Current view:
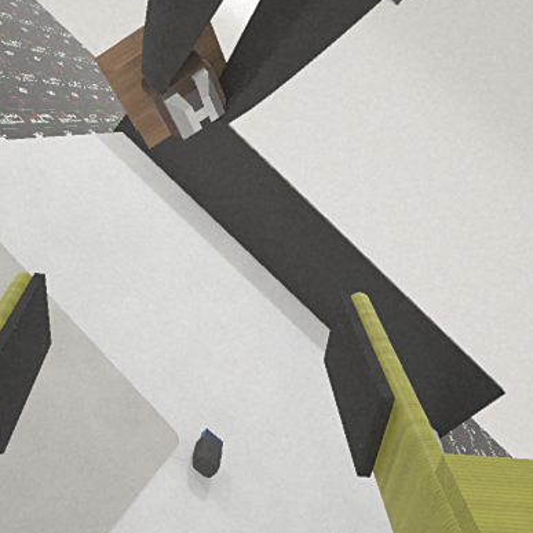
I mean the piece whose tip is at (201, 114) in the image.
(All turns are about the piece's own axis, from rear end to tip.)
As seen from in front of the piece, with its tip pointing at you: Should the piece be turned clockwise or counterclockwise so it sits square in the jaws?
counterclockwise
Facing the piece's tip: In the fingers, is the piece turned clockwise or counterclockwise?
clockwise
